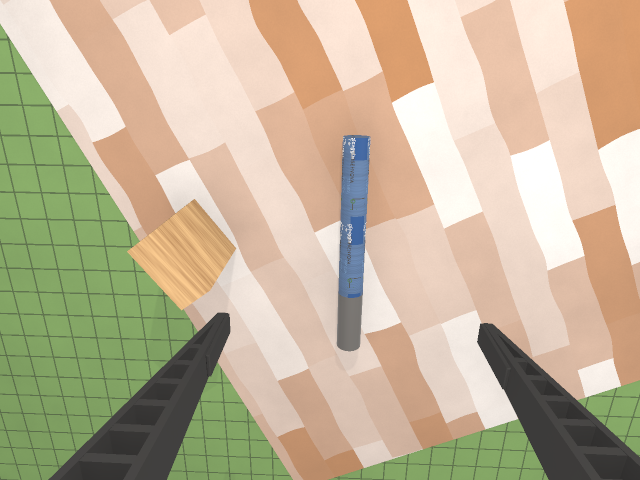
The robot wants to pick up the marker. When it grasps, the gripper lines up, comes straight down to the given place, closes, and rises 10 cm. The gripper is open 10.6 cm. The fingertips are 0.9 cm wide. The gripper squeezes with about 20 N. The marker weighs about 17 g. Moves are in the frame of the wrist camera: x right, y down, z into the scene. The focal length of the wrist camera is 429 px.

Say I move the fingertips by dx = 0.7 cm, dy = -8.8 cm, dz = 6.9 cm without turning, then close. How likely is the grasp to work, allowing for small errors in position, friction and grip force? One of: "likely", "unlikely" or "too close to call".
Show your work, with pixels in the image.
Open fingertips: (265, 151) and (446, 156)
Their height above the table: 0.7 cm
Way in: clear.
The fingers overlap it by 0.9 cm from their tips.
Width at the pads: 1.5 cm
Once gripped, the pads press on it head-on.
Weight: about 17 g
Center of mass: (352, 250), 6.0 cm horizontally from the middle of where it's gripped
The pads can hold that.
Answer: likely
